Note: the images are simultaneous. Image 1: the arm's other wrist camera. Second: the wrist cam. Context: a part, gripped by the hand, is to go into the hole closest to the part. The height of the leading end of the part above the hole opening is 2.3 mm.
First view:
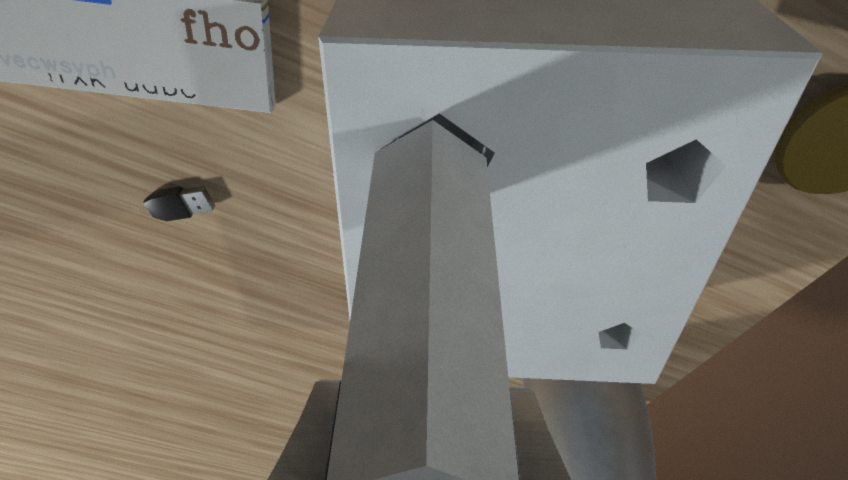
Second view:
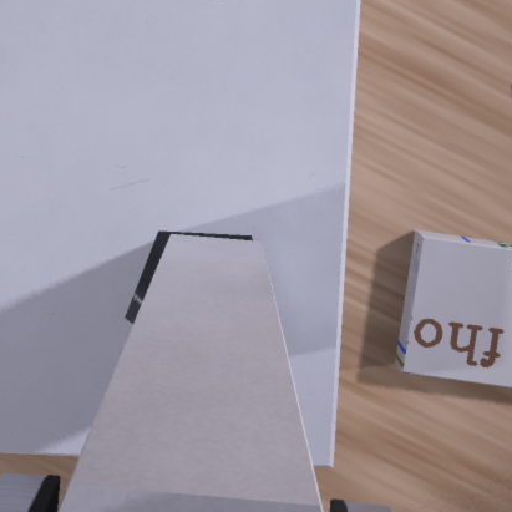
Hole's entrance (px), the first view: (437, 166)
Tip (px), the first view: (429, 169)
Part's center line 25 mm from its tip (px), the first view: (428, 219)
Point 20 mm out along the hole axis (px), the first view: (435, 202)
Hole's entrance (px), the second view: (201, 297)
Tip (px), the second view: (211, 300)
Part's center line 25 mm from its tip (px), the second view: (208, 337)
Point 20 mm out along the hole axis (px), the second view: (199, 329)
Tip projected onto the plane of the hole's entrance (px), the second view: (211, 297)
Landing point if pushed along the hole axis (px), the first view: (429, 165)

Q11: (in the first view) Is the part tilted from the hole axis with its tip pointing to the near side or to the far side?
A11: Near side

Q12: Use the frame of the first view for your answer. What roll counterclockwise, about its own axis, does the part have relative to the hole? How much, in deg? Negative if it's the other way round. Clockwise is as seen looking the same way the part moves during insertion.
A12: -2

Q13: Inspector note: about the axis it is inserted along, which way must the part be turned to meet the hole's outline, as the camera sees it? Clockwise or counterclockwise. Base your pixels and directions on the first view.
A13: counterclockwise

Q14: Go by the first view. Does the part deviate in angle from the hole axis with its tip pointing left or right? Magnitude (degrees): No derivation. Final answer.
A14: 1 deg left

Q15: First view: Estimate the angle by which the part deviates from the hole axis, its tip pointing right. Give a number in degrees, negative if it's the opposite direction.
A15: -1
